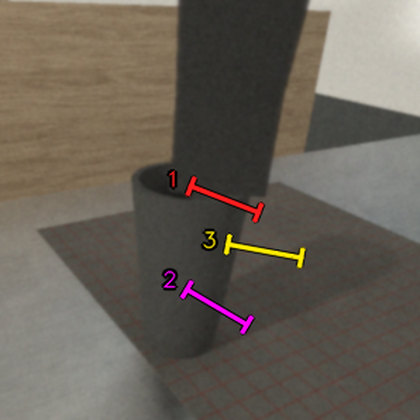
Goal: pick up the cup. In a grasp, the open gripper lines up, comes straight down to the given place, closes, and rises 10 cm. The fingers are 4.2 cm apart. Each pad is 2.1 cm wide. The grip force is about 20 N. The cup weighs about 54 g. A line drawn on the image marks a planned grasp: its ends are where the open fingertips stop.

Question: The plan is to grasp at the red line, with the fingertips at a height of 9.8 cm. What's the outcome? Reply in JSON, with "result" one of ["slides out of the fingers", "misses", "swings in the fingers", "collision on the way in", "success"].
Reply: {"result": "success"}
